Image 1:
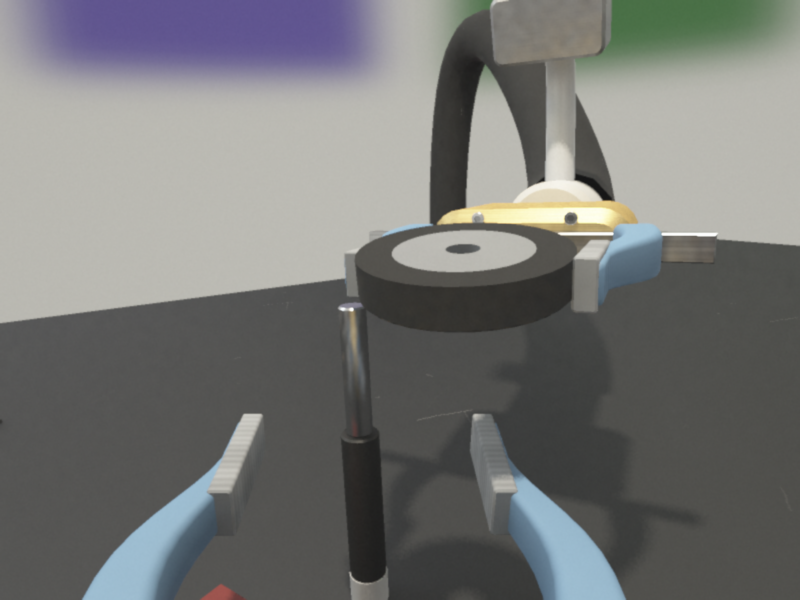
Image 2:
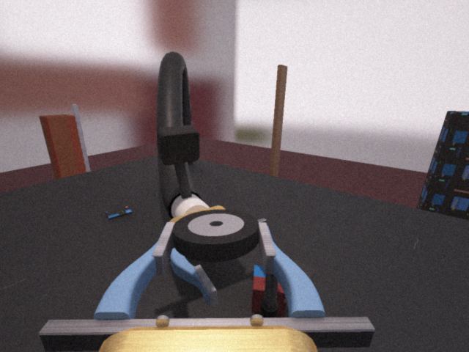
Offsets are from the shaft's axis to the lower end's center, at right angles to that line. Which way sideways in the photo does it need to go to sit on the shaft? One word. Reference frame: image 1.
left
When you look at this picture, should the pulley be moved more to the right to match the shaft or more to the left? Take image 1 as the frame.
left
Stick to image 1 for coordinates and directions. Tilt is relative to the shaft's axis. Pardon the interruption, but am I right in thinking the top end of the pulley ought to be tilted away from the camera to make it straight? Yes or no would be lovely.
Yes
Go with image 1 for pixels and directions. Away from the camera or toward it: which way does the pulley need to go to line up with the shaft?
away
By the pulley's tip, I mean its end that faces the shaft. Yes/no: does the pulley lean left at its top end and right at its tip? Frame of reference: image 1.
yes
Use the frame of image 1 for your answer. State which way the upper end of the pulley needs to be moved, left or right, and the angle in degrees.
Right, 2 degrees
